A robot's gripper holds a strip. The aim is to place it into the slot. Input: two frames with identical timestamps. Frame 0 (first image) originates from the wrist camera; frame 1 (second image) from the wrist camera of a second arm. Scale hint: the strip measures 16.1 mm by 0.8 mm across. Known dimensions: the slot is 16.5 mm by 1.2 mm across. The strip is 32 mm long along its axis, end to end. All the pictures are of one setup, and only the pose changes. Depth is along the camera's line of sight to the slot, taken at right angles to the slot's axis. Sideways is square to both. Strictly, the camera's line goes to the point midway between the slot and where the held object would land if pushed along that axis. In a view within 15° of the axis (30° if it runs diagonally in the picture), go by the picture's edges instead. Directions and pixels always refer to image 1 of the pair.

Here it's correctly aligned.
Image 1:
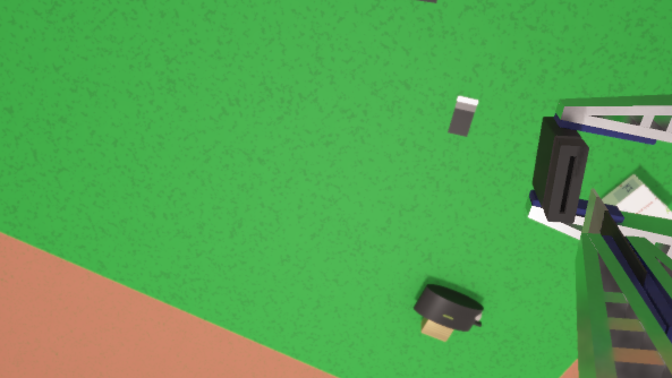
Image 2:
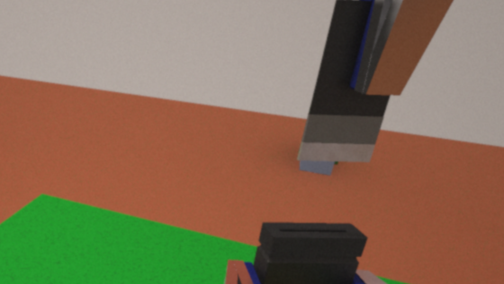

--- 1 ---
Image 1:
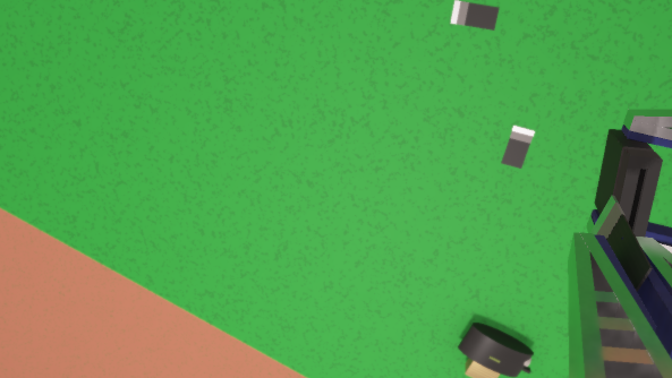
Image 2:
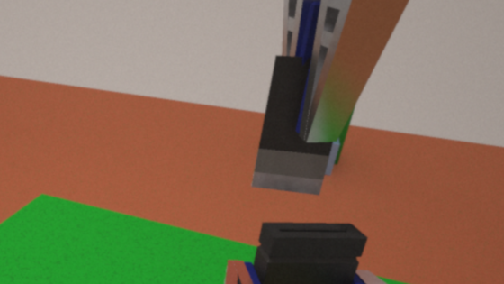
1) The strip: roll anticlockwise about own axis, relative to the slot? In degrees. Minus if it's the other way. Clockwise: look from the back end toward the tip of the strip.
-17
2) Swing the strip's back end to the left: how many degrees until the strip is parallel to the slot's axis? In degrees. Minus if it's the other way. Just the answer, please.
-1
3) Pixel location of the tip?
(596, 224)
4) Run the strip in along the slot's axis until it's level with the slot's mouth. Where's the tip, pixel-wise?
(591, 213)
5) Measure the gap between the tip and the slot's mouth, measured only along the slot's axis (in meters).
0.0059
